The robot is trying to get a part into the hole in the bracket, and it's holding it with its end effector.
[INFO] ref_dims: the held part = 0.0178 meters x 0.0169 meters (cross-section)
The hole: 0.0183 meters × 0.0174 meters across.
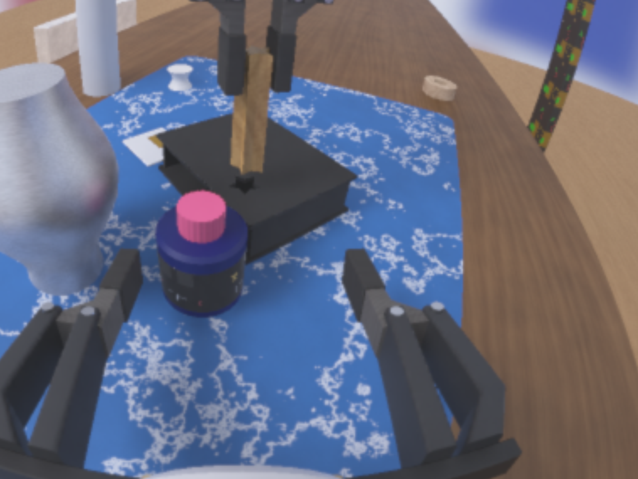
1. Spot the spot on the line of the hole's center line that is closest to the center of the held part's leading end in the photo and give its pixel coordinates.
(246, 164)
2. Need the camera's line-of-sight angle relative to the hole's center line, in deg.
53 deg
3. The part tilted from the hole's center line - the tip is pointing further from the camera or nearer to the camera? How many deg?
0 deg
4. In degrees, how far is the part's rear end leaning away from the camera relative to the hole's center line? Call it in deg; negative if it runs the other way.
0
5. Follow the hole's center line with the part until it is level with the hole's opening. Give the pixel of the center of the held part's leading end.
(246, 186)
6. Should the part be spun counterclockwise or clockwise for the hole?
Counterclockwise
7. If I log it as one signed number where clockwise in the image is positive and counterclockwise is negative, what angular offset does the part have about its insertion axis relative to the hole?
19°
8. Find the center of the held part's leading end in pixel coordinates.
(247, 166)
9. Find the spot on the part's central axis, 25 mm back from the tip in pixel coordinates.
(250, 125)
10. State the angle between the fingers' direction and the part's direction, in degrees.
0 deg
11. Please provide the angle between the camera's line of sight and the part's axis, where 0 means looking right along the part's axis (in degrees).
56 deg
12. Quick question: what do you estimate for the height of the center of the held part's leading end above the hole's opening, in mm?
13.3 mm
